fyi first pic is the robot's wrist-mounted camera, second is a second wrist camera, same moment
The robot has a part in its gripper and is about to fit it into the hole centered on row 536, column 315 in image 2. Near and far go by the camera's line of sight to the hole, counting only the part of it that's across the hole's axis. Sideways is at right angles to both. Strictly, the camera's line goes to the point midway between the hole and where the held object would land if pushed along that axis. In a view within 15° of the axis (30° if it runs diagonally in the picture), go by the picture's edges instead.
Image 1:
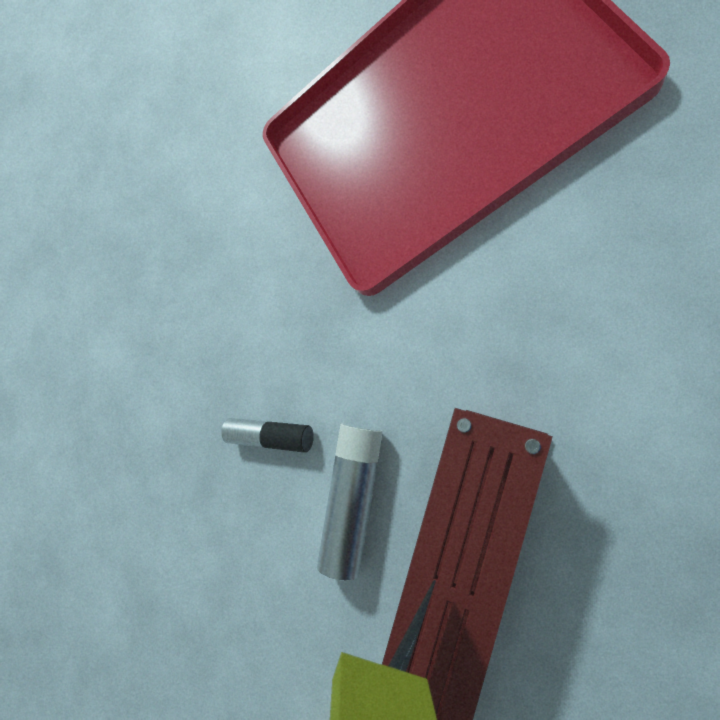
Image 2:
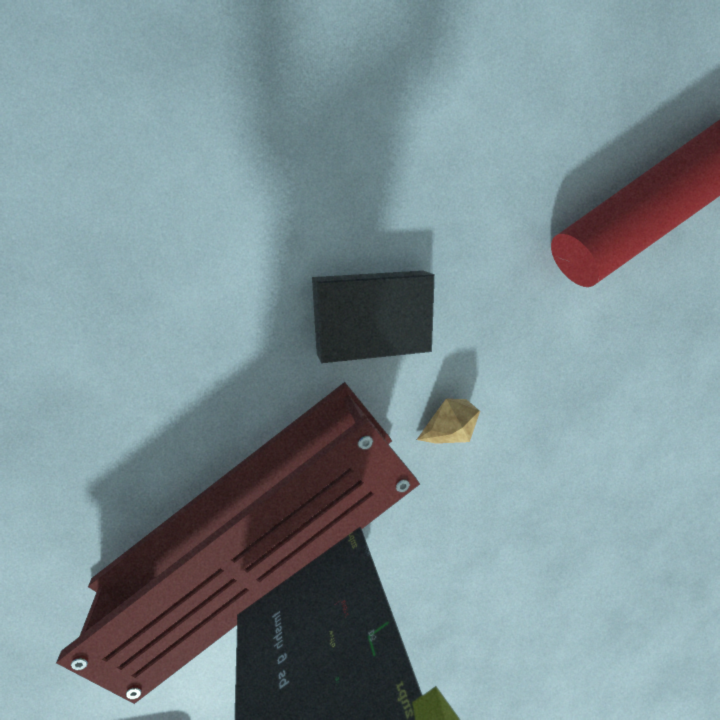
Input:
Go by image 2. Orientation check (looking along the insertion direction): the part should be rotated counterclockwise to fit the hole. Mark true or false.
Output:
True

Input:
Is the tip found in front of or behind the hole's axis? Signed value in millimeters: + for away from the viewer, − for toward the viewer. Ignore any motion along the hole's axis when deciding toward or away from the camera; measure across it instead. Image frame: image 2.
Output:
5.1

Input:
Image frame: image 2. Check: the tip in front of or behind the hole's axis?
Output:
behind

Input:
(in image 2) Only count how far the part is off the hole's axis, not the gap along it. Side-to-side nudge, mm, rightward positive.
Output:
7.9 mm

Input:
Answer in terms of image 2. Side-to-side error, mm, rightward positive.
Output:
-7.9 mm

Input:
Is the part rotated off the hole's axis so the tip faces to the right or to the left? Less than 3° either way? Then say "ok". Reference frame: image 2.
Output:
ok

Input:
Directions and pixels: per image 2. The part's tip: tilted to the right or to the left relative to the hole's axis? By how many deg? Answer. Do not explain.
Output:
0°

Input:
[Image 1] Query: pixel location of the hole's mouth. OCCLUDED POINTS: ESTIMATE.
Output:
(411, 663)

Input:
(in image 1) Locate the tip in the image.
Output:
(411, 650)

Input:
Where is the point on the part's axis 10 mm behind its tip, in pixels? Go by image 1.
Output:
(404, 665)

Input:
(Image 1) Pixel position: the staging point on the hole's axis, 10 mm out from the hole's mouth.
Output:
(405, 678)

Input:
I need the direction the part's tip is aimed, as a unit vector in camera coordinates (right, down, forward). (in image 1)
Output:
[0.35, 0.11, 0.93]

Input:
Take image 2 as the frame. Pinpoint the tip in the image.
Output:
(299, 570)

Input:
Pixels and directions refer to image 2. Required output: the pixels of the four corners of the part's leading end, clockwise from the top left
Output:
(240, 611), (356, 528), (358, 529), (241, 613)

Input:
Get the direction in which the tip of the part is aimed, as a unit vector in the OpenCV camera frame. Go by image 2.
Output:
[-0.23, -0.32, 0.92]

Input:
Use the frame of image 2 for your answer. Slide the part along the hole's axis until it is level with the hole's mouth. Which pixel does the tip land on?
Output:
(296, 552)

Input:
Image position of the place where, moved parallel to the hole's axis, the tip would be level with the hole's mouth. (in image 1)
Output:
(417, 639)
